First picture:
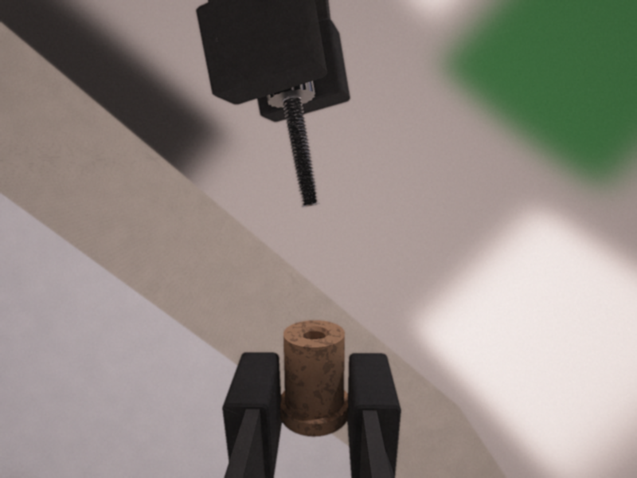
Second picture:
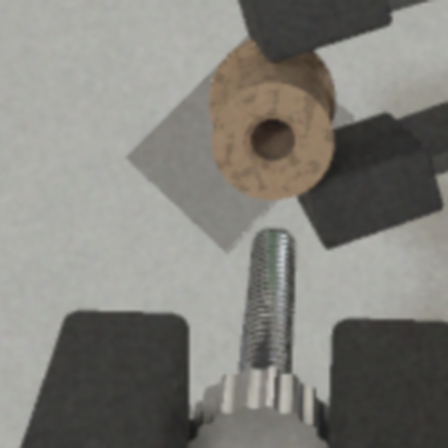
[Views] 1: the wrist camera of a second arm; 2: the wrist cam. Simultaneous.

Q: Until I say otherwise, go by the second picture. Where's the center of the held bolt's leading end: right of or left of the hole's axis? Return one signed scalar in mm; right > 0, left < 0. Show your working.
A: Tip at [274, 244], hole at [272, 142]
Gap along the axis ≈ 34.4 mm
Pushed straight in, it lands at [274, 146]
Its miss has a component of 1.3 px right
Scale that way ≈ 7.27 px/mm
Offset = 1.3 / 7.27 = 0.2 mm
Answer: 0.2
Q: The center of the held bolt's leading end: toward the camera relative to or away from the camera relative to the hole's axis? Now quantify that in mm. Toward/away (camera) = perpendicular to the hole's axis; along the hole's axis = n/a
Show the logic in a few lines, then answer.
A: The second picture: tip at [274, 244], hole at [272, 142]
The first picture: tip at [310, 206], hole at [314, 332]
Let g be the gap along the axis, d the offset away from the second picture's camera, and s the offset to the right in the second picture
s ≈ 0.2 mm
In the second picture it looks 10.9 mm out along the axis: 0.3 g + 0.95 d = 10.9
In the first picture it looks 31.2 mm out along the axis: 0.91 g + 0.13 d - 0.4 s = 31.2
Solving: g = 34.3 mm, d = 0.6 mm
Answer: Away, 0.6 mm
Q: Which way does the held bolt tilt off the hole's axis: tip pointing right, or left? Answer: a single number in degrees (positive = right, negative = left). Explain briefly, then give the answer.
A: Tip at [274, 244]
20 mm back along its center line: [265, 369]
If it were straight, that would be at [274, 331]
The difference has a component of 9.3 px left
At about 11.02 px/mm, that's 9.3 / 11.02 = 0.8 mm
Its tail end leans asin(0.8 / 20) = 2° that way, so its tip points right
Answer: 2
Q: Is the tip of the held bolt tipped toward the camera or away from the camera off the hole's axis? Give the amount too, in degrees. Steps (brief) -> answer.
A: Tip at [274, 244]
20 mm back along its center line: [265, 369]
If it were straight, that would be at [274, 331]
The difference has a component of 39.9 px away from the camera
At about 10.29 px/mm, that's 39.9 / 10.29 = 3.9 mm
Its tail end leans asin(3.9 / 20) = 11° that way, so its tip points toward the camera
Answer: Toward, 11°
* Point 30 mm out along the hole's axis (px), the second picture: [272, 223]
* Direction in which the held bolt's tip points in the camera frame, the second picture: [0.00, -0.35, 0.94]
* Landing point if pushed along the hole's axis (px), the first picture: [311, 332]
